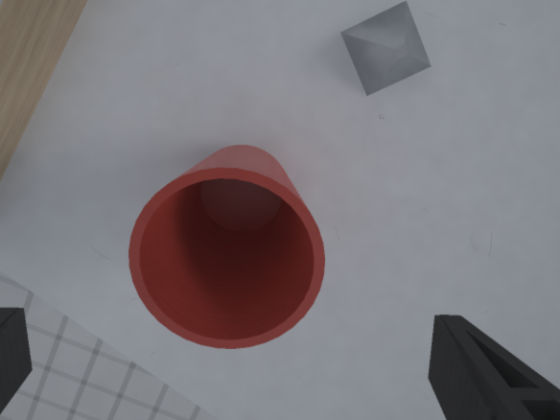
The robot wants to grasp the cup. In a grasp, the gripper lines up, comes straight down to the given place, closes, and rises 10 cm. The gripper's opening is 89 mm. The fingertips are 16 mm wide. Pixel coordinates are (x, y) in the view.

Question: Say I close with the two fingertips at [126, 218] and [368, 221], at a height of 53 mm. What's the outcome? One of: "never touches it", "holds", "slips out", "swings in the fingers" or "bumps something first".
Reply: holds
